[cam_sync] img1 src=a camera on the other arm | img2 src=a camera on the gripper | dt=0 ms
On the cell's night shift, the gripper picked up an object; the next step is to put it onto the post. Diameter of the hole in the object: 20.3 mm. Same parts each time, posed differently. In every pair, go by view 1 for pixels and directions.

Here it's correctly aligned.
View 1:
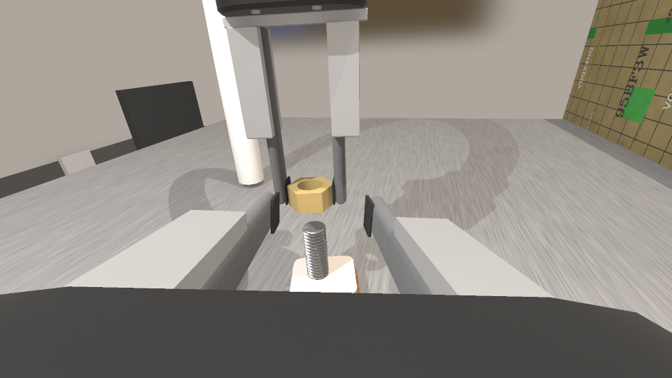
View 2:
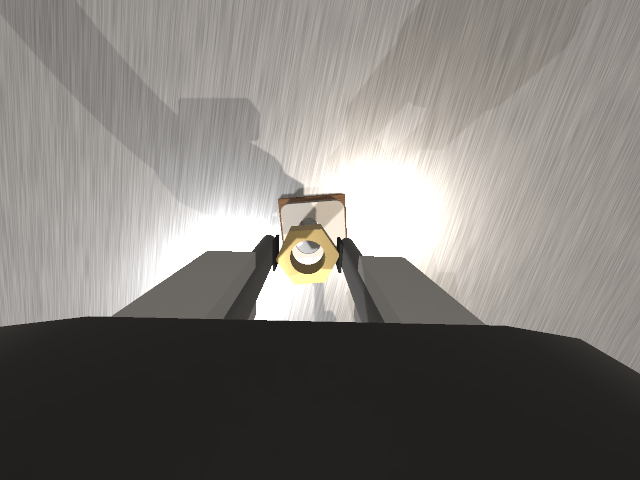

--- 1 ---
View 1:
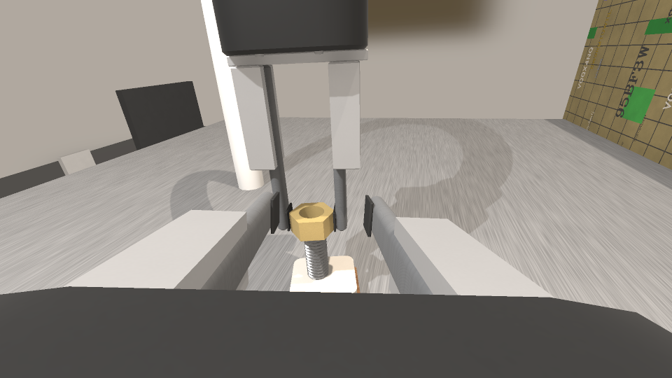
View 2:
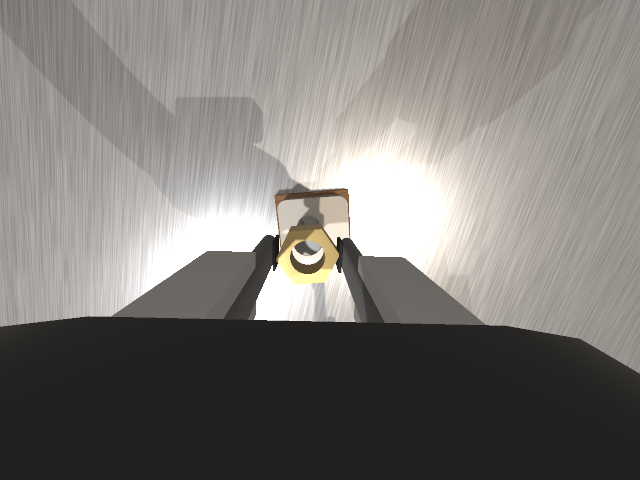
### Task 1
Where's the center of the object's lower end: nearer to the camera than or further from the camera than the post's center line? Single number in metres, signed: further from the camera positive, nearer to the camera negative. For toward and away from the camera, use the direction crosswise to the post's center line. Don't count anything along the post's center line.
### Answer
-0.005

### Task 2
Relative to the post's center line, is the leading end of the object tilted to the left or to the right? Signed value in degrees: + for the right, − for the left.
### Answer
0.0

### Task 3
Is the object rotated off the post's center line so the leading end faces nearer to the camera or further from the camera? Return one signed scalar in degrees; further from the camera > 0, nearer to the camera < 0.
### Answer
0.0

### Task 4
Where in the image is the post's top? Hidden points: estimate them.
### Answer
(314, 226)

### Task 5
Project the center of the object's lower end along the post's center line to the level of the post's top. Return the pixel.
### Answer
(313, 229)

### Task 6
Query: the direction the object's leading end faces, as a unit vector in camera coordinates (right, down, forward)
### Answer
[0.04, 0.89, 0.45]

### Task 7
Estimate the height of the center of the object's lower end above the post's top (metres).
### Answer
0.000 m

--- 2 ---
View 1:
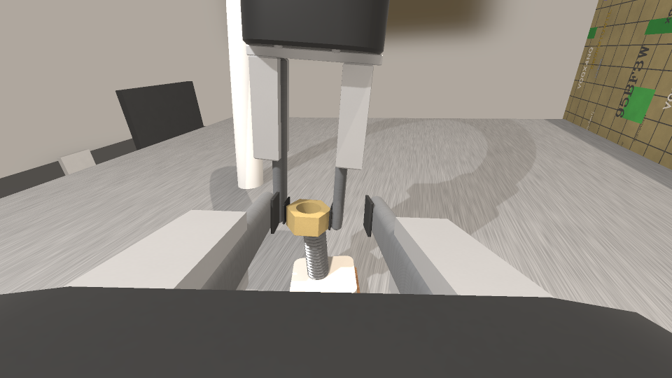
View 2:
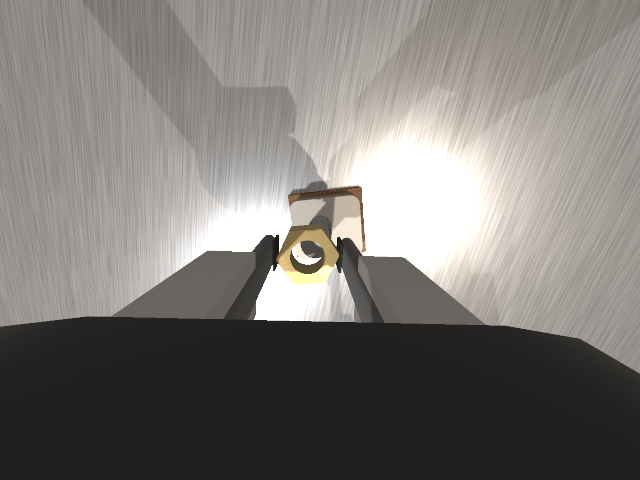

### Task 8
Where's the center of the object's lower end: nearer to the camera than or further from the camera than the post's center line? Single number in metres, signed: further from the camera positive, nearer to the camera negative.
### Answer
-0.002

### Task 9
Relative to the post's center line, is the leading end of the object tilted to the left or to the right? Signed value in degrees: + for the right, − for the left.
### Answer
-6.8

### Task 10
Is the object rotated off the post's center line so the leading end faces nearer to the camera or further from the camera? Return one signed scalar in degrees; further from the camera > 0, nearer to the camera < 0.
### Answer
-1.2

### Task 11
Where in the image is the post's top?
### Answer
(314, 226)

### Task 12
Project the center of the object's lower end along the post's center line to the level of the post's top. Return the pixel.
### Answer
(308, 228)

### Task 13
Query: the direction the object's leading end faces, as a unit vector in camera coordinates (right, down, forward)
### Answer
[-0.07, 0.91, 0.41]

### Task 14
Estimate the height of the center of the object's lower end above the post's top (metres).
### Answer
0.002 m
